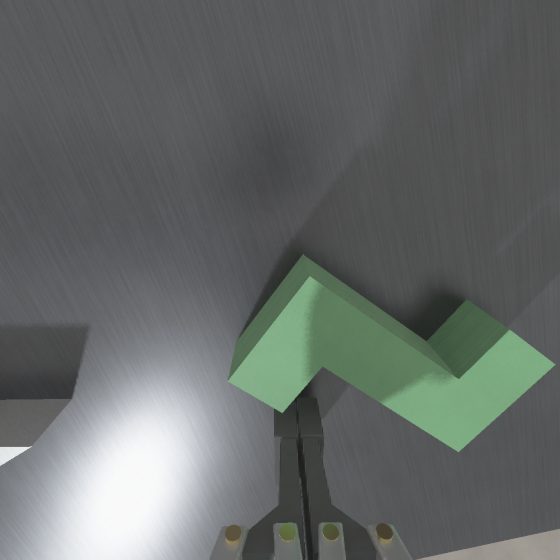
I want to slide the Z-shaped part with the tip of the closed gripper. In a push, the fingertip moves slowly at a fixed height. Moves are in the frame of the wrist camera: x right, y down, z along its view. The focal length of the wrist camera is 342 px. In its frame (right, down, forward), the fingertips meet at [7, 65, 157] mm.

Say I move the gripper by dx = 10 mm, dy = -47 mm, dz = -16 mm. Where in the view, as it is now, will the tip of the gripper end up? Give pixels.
[321, 322]

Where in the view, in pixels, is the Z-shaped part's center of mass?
[380, 352]

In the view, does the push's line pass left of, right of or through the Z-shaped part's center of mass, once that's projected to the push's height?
Left of it

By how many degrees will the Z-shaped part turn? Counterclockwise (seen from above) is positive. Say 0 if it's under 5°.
-27

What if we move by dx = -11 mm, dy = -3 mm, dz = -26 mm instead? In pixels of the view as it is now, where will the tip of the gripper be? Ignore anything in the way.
[269, 440]

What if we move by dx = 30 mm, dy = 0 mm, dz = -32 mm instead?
[381, 456]

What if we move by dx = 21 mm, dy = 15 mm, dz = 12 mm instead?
[336, 440]

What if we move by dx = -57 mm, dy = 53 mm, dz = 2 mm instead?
[172, 532]

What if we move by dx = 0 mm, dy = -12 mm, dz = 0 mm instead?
[295, 393]
